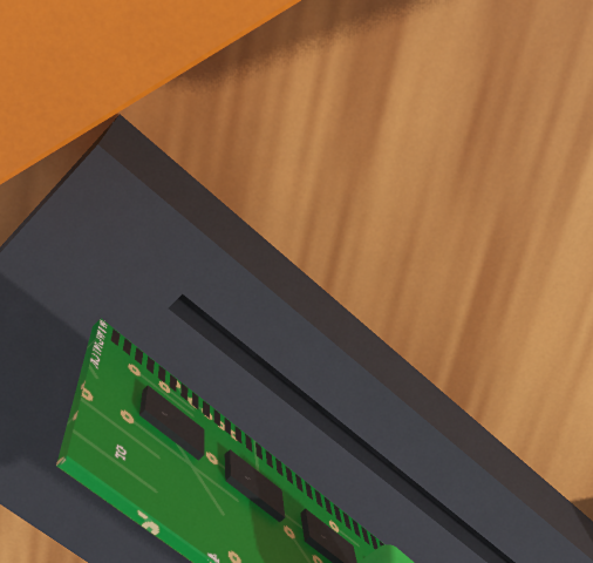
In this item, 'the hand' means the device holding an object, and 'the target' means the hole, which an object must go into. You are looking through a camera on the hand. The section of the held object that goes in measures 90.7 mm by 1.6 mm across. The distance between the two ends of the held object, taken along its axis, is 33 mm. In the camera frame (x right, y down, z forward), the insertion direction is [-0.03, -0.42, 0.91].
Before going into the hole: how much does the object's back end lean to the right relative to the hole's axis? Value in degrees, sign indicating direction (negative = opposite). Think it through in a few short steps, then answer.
Leading end at (334, 510)
10 mm back along its center line: (343, 553)
If it were straight, that would be at (335, 556)
The difference has a component of 8.1 px to the right
At about 7.2 px/mm, that's 8.1 / 7.2 = 1.1 mm
Its back end leans asin(1.1 / 10) = 6° that way, so its leading end points to the left
Answer: 6
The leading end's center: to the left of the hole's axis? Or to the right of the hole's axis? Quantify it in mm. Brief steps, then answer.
Leading end at (334, 510), hole at (381, 466)
Gap along the axis ≈ 21.7 mm
Pushed straight in, it lands at (333, 427)
Its miss has a component of 46.2 px to the left
Scale that way ≈ 5.85 px/mm
Offset = 46.2 / 5.85 = 7.9 mm
Answer: 7.9 mm left
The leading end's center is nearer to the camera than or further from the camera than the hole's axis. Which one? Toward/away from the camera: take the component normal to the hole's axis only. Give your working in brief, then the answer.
Leading end at (334, 510), hole at (381, 466)
Gap along the axis ≈ 21.7 mm
Pushed straight in, it lands at (333, 427)
Its miss has a component of 41.8 px nearer to the camera
Scale that way ≈ 4.87 px/mm
Offset = 41.8 / 4.87 = 8.6 mm
Answer: nearer
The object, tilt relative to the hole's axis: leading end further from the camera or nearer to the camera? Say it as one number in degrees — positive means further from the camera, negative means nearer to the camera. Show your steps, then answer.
Leading end at (334, 510)
10 mm back along its center line: (343, 553)
If it were straight, that would be at (335, 556)
The difference has a component of 2.3 px nearer to the camera
At about 5.65 px/mm, that's 2.3 / 5.65 = 0.4 mm
Its back end leans asin(0.4 / 10) = 2° that way, so its leading end points further from the camera
Answer: 2
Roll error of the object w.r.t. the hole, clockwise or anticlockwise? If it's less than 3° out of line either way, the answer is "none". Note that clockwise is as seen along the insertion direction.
none
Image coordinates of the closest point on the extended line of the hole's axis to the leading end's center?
(389, 552)
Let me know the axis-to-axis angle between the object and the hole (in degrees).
7
